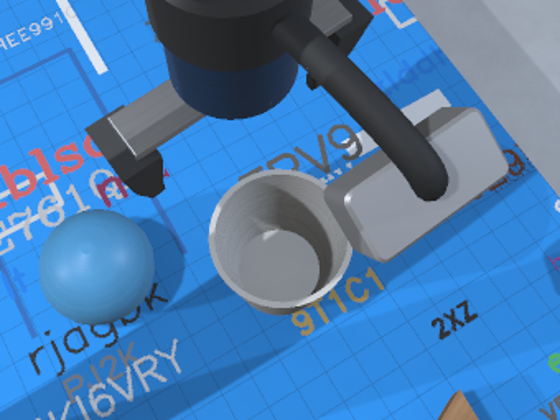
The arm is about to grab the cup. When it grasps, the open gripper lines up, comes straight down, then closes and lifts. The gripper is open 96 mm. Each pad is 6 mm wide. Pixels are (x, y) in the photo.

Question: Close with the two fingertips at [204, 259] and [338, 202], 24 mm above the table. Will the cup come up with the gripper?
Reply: Yes
